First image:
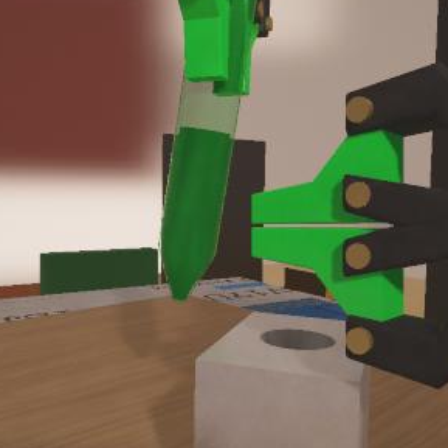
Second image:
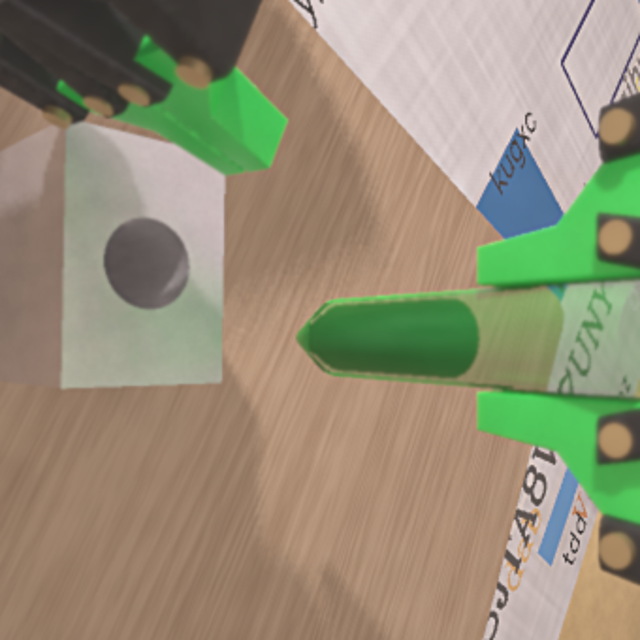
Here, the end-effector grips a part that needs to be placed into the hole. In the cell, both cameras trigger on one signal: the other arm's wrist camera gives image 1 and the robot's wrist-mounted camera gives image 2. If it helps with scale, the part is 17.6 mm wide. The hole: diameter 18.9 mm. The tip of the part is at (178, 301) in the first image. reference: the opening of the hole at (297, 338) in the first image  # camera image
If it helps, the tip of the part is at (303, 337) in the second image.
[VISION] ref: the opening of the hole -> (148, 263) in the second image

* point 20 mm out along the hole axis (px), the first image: (299, 260)
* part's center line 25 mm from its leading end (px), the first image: (191, 220)
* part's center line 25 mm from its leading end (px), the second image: (365, 337)
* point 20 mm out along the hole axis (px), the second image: (202, 255)
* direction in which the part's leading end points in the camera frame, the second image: [-0.63, 0.00, 0.77]
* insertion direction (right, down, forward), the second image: [-0.74, 0.00, 0.67]
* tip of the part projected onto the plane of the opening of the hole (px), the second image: (294, 337)
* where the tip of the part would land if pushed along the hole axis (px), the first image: (178, 312)

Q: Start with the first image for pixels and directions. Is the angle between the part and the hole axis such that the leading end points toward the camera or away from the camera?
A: away

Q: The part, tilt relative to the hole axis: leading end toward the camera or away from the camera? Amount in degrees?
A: 2 degrees away

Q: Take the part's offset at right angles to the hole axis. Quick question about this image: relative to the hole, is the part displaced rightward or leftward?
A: It's displaced leftward.

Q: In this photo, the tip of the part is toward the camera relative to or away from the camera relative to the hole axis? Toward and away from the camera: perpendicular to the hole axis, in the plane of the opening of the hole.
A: away

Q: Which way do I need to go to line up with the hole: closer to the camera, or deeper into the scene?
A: Closer to the camera.
